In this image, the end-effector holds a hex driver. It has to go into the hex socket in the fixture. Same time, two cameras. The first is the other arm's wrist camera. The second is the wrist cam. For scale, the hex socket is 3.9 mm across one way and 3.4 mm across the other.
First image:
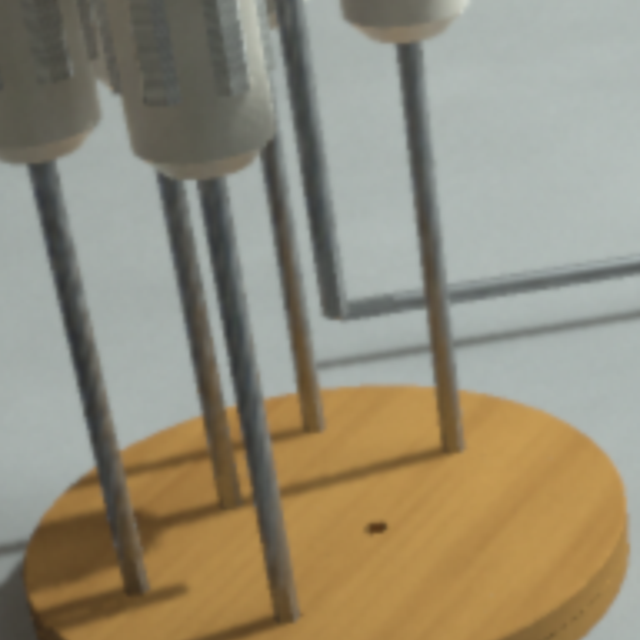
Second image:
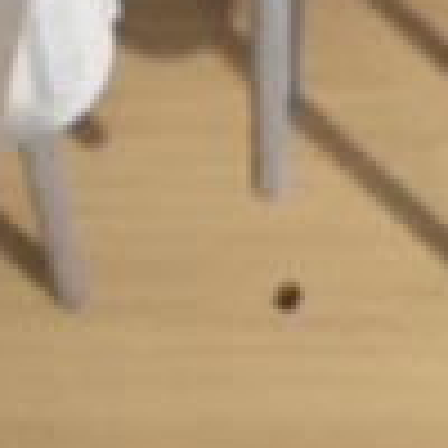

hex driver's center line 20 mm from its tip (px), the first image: (314, 172)
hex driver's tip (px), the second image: (268, 186)
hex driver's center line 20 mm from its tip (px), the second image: (268, 107)
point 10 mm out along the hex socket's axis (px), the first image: (367, 467)
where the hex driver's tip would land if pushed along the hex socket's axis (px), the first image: (367, 535)
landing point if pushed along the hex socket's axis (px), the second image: (265, 295)
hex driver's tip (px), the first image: (335, 315)
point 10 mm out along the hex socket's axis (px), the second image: (287, 266)
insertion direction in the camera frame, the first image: [0.09, 0.80, 0.60]
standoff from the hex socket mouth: 34.4 mm
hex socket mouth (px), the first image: (375, 527)
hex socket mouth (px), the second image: (286, 295)
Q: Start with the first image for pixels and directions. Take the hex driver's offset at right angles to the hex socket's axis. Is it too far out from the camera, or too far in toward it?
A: Too far in toward the camera, 2.1 mm.
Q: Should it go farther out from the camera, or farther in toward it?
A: Farther out from the camera, 2.1 mm.
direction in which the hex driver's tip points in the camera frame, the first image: [0.09, 0.79, 0.60]
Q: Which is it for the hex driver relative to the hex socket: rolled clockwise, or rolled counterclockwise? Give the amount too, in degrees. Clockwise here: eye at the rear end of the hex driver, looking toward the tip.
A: Hard to tell from this view: somewhere between 31.0° clockwise and 4.0° counterclockwise. A closer look or another angle would help.
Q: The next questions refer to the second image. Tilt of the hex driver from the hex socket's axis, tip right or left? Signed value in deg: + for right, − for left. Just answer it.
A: 0.6
